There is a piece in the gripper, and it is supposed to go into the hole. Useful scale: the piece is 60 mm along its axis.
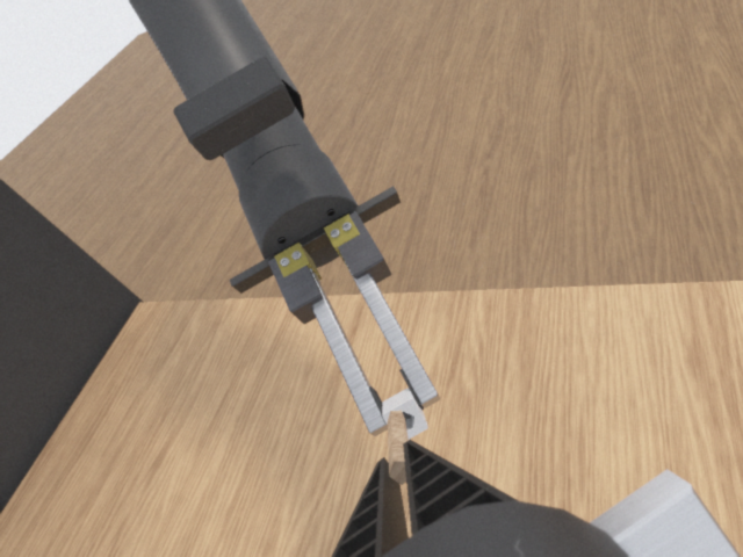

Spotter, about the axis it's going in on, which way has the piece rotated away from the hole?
Counterclockwise

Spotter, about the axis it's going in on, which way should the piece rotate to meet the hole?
Clockwise

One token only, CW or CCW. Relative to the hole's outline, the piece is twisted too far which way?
CCW

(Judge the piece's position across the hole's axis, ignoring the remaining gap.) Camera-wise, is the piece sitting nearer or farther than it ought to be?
nearer

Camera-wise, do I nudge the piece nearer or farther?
farther

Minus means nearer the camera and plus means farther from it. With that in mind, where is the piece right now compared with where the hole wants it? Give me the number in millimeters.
-6 mm

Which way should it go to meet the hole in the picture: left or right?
Right

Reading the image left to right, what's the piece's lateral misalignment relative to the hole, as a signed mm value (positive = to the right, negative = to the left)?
-4 mm

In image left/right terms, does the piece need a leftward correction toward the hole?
No
